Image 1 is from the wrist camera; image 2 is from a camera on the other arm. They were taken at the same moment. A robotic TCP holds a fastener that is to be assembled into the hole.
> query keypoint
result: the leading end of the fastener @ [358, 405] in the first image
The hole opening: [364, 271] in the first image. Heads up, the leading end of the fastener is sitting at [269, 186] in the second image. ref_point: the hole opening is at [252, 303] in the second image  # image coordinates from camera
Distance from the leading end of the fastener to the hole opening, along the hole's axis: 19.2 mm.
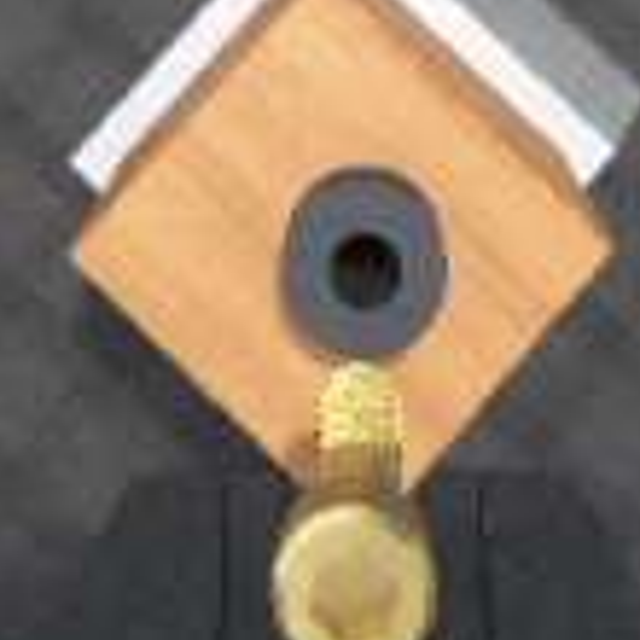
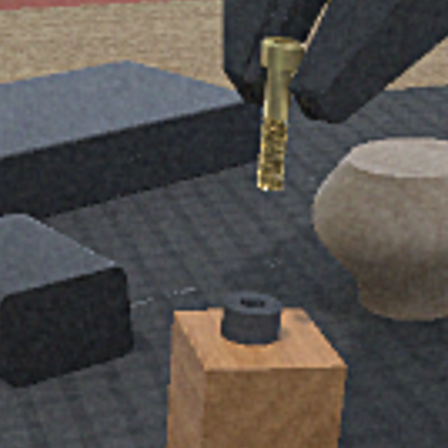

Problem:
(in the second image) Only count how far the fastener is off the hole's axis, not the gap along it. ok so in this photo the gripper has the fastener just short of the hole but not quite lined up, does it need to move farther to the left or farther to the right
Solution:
farther to the left

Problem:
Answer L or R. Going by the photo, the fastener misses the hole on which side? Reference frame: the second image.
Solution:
R

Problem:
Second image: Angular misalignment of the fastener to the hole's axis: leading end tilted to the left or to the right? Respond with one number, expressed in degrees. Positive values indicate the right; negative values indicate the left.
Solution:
-1

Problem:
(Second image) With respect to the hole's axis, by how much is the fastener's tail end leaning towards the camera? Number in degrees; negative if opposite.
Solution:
0
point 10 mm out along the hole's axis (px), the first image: [366, 320]
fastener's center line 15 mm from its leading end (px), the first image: [355, 523]
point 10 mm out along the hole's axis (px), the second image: [257, 244]
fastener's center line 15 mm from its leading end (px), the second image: [278, 91]
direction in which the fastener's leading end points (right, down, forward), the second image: [-0.15, 0.89, 0.43]
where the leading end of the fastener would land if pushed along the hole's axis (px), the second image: [259, 301]
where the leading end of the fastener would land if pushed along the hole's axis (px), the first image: [357, 298]
